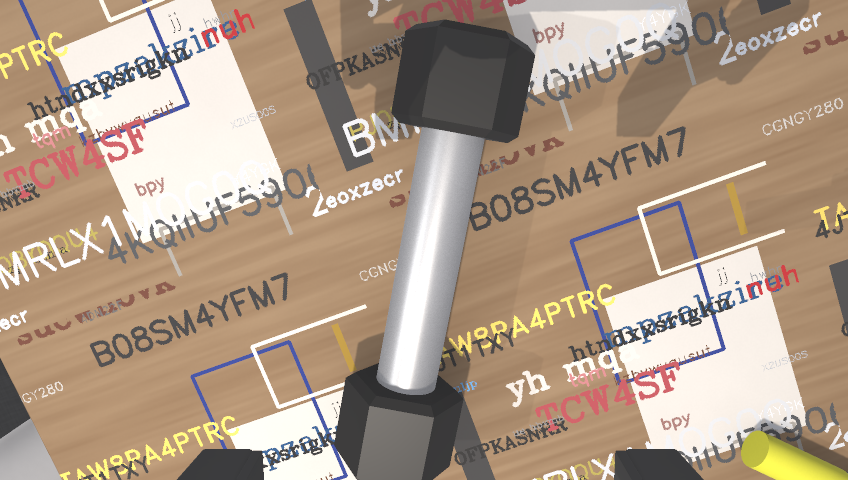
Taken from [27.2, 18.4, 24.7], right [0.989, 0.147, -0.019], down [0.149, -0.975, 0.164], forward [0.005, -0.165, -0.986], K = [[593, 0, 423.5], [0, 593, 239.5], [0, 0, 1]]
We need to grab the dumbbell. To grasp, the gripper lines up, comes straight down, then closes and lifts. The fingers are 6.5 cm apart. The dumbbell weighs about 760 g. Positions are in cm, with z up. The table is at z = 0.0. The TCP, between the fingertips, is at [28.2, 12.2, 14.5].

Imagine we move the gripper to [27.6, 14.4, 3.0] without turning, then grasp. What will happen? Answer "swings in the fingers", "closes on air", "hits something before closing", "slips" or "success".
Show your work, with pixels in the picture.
Open fingertips: [343, 249] and [518, 248]
Their height above the table: 3.0 cm
Way in: clear.
The fingers overlap it by 0.3 cm from their tips.
They meet a corner or a slope.
That's too steep for friction to hold.
Answer: slips

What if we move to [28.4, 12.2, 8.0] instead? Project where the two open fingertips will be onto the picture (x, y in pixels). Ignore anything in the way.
[332, 356] and [552, 355]
